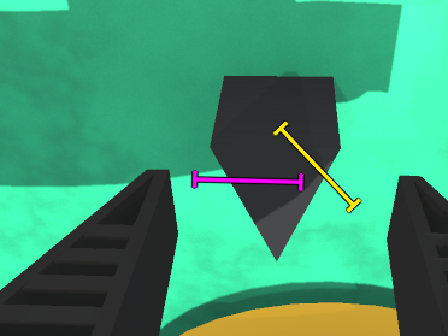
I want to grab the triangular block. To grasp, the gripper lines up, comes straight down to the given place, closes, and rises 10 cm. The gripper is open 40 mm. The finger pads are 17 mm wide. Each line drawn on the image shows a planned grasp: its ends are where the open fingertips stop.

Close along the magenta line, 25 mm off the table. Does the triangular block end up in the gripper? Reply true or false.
false
